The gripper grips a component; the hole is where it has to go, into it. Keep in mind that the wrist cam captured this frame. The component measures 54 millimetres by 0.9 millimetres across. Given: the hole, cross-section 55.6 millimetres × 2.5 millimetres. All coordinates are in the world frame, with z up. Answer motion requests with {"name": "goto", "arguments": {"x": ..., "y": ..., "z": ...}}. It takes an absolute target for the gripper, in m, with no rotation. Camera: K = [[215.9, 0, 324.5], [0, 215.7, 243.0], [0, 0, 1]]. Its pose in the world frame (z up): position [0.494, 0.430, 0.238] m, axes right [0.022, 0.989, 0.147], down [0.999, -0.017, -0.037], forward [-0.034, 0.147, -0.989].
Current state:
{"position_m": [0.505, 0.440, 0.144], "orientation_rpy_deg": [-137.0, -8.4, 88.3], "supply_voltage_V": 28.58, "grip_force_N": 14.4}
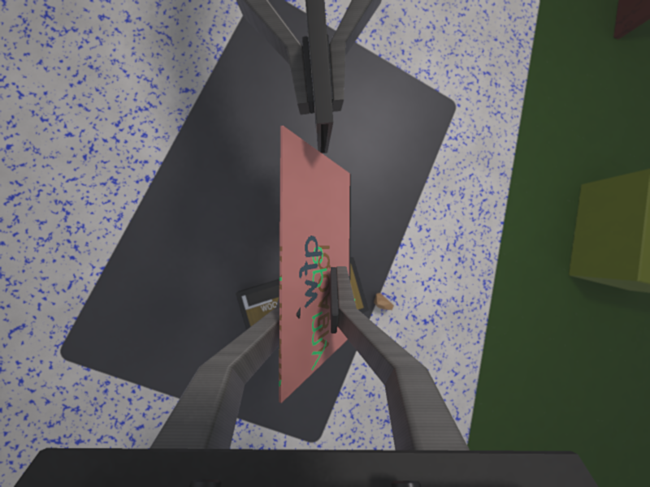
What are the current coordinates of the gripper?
[0.505, 0.440, 0.144]
